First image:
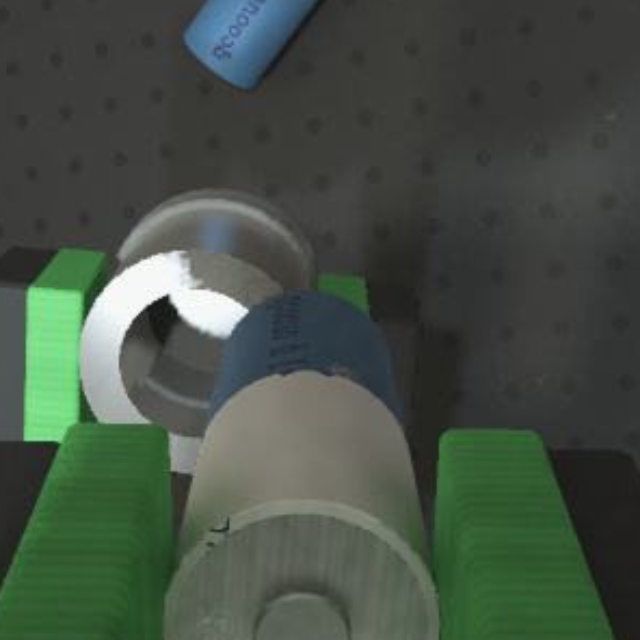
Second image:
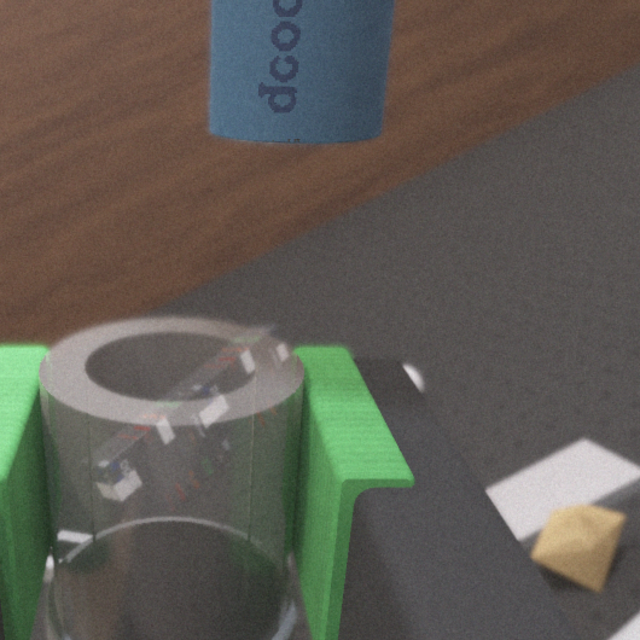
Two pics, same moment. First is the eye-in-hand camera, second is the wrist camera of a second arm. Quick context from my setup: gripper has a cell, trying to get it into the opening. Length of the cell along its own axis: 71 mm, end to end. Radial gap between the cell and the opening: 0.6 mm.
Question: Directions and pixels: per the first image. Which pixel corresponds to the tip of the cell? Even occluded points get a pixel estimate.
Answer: [306, 372]
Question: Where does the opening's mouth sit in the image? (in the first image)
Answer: [196, 365]
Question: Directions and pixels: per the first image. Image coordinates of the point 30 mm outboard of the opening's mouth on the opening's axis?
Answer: [176, 431]
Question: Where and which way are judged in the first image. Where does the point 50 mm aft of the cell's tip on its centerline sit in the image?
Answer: [303, 528]
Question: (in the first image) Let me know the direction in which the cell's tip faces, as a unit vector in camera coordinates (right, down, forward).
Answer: [-0.04, -0.31, 0.95]
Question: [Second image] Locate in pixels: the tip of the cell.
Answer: [293, 134]
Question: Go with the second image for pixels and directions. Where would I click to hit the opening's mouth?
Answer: [171, 363]
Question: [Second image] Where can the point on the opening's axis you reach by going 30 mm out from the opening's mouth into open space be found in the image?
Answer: [171, 118]
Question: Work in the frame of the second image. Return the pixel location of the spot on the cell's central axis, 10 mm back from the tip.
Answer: [299, 47]
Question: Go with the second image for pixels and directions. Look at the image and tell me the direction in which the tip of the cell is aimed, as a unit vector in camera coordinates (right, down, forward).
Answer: [0.00, 0.92, 0.38]
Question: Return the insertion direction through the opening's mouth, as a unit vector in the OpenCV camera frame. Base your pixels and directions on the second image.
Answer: [0.00, 0.92, 0.38]
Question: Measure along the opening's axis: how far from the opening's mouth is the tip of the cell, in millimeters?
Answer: 27.3 mm
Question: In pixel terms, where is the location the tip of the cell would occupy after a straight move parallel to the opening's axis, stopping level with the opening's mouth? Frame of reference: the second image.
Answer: [281, 338]
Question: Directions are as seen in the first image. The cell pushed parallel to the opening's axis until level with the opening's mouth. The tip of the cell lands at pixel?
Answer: [307, 319]
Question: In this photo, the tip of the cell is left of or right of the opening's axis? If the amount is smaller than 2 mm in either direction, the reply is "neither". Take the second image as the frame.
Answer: Right
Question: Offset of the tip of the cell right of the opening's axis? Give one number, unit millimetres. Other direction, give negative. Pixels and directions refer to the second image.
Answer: 14.4
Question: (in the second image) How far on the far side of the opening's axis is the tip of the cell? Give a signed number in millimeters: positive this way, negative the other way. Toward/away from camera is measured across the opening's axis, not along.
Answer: 9.5
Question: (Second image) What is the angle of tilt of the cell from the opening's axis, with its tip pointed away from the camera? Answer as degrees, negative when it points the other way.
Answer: 0.0
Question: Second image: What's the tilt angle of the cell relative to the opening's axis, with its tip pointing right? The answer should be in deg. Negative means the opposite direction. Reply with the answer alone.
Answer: 0.0
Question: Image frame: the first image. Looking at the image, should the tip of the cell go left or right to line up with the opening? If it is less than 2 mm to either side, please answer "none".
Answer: Left
